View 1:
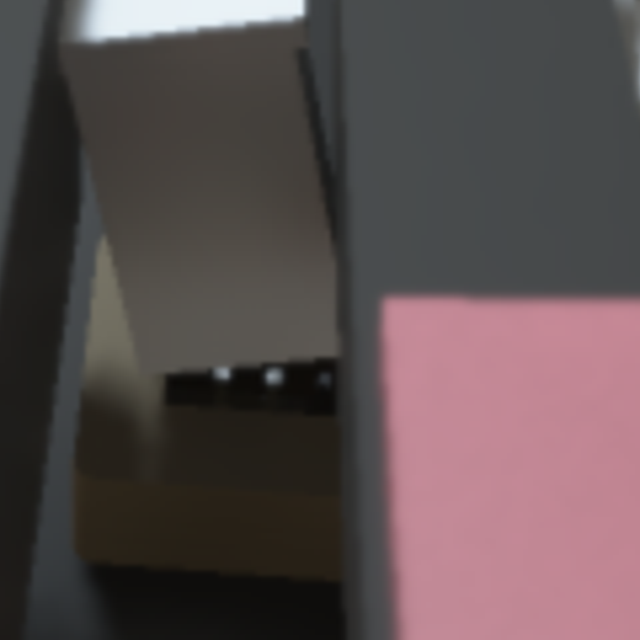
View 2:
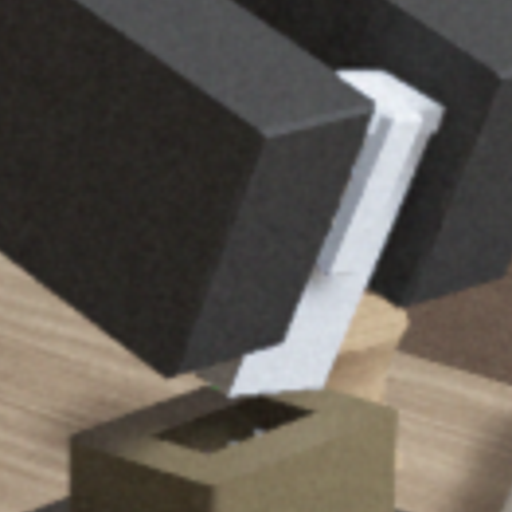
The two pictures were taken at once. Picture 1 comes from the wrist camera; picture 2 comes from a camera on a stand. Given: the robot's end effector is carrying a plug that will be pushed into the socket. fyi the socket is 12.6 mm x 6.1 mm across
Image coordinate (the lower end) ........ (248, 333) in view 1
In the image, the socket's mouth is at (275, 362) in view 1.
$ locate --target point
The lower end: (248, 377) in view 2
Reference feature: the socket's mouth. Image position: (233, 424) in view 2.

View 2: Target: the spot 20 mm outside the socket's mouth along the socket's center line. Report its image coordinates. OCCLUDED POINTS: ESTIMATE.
(238, 168)

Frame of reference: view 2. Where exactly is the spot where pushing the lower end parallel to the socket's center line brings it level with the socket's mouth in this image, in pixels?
(248, 418)

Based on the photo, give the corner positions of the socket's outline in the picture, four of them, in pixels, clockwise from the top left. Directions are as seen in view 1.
(171, 306), (384, 323), (383, 420), (162, 403)

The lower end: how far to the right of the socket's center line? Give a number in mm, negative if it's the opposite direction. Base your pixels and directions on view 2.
1.1

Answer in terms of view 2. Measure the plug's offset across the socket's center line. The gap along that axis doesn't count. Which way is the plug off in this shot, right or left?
It's off to the right.

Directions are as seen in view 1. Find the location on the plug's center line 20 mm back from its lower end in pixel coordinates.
(188, 52)

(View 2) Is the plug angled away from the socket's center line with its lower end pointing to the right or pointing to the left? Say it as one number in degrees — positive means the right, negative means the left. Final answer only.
-21

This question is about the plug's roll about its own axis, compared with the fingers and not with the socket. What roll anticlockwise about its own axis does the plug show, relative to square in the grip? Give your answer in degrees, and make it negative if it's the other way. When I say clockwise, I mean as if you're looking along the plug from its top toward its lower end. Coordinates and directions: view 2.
-1

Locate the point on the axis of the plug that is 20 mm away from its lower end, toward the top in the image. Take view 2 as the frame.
(348, 137)

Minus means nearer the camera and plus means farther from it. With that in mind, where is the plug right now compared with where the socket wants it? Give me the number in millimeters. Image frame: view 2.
+1.4 mm

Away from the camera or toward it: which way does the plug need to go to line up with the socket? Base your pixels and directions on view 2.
toward

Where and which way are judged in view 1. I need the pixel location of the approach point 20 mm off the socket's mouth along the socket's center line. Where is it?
(300, 169)

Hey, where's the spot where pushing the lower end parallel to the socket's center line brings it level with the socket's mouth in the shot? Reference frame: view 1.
(245, 361)

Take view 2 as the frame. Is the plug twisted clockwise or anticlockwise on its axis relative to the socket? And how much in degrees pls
anticlockwise, 2°
